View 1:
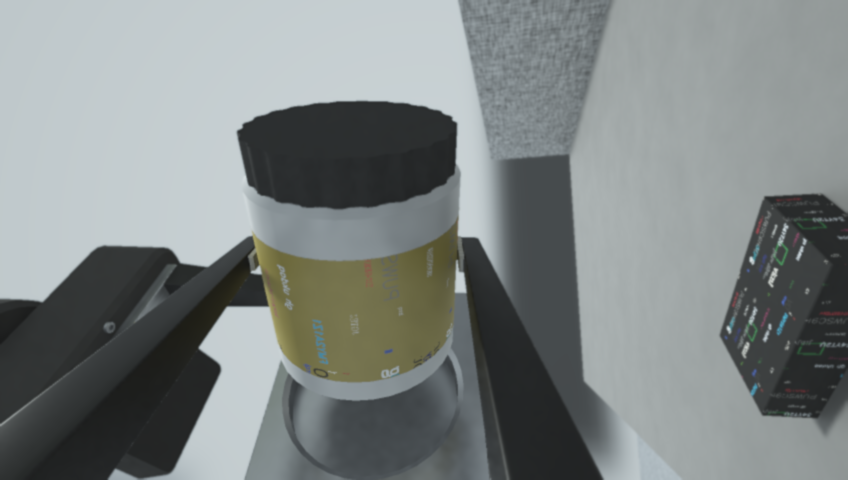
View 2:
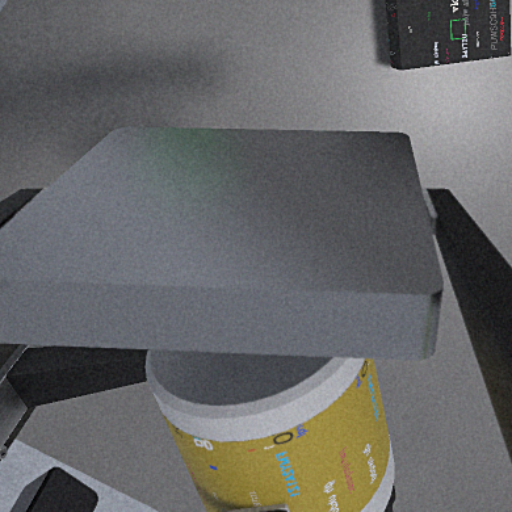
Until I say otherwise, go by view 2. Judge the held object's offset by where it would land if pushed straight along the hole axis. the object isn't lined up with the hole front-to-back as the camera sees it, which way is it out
forward, toward the camera
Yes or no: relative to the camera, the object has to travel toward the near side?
No
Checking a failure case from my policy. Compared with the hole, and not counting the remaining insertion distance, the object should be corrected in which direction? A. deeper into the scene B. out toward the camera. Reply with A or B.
A
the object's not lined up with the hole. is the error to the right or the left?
to the right
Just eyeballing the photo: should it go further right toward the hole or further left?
It should go further left.
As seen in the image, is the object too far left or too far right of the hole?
Too far right
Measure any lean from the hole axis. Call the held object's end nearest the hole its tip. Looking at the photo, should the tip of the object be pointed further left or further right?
It should be pointed further right.
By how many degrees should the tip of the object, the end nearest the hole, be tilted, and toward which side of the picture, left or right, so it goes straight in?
11° to the right
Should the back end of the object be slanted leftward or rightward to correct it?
It should be slanted leftward.
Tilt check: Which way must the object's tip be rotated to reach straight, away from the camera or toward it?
The tip must be rotated 2° toward the camera.
